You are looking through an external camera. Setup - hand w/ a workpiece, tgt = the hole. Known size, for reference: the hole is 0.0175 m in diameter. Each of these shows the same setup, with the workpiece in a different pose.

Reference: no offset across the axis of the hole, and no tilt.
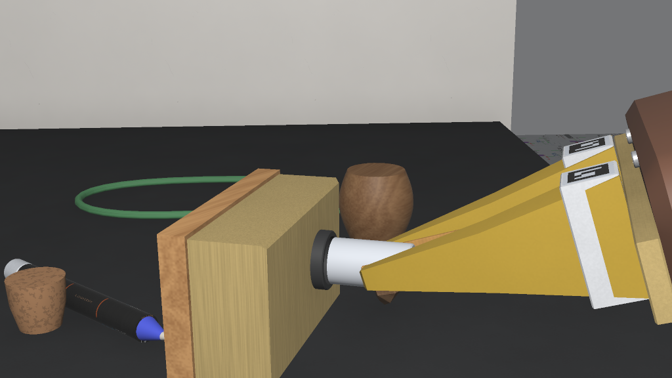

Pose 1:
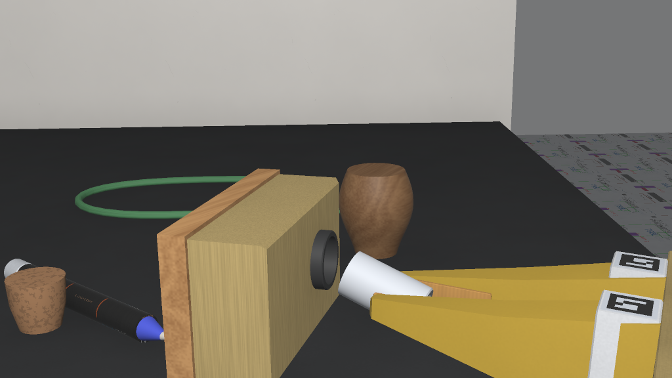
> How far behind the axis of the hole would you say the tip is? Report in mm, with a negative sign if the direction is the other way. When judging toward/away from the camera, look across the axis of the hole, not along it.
-4.2

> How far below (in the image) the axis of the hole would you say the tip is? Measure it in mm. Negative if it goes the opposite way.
+3.8
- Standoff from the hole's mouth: 8.5 mm

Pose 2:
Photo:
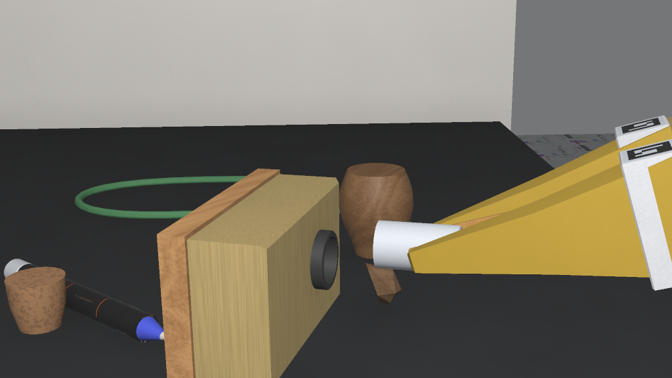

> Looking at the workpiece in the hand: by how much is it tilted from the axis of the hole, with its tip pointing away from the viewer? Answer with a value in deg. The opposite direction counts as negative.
-1

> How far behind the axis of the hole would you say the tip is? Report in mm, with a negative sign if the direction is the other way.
-3.0

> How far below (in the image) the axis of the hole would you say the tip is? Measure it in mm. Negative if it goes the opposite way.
-7.1
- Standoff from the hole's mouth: 17.5 mm

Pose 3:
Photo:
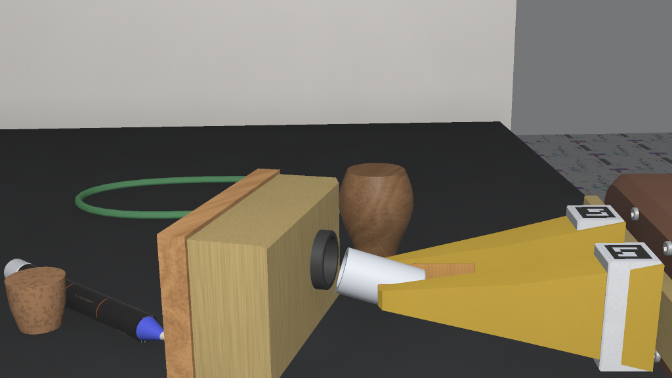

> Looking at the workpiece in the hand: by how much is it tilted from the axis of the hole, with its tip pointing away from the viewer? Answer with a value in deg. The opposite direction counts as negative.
-20

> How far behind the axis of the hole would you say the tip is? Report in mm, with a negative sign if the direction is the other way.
-1.4

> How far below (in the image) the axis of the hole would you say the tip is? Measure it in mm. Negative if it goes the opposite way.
+3.1
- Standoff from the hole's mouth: 4.8 mm

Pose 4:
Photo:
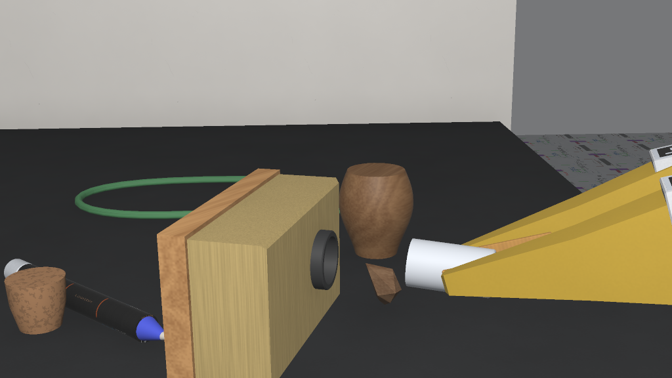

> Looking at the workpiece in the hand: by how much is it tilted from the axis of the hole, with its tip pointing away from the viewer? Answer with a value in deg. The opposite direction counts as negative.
-1

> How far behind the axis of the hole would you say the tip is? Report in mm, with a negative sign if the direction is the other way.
-1.9

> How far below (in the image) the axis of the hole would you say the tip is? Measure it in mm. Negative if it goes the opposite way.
-1.7
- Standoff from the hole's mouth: 29.1 mm

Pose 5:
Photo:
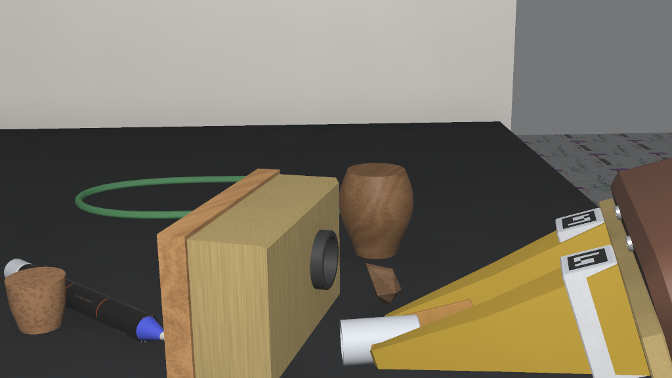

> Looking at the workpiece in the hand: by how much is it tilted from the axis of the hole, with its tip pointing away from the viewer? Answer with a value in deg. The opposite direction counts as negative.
-18

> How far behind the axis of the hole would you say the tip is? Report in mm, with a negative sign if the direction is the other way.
+14.1

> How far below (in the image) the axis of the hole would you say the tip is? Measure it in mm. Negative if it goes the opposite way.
+29.2
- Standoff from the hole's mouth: 3.4 mm
